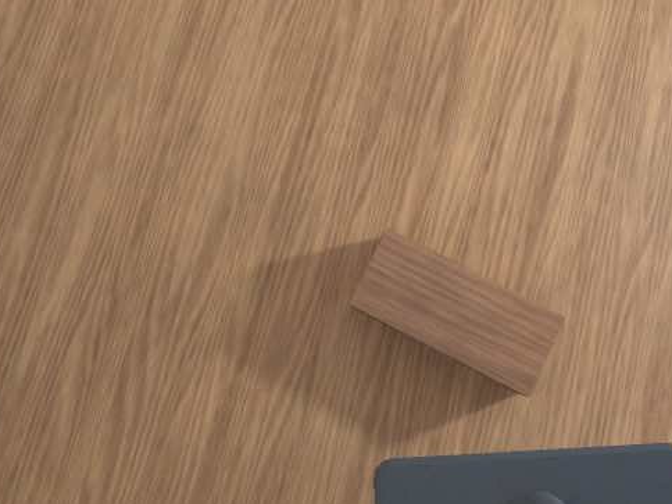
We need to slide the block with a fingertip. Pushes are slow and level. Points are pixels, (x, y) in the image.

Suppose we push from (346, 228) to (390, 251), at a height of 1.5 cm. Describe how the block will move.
It slides along with almost no turn.
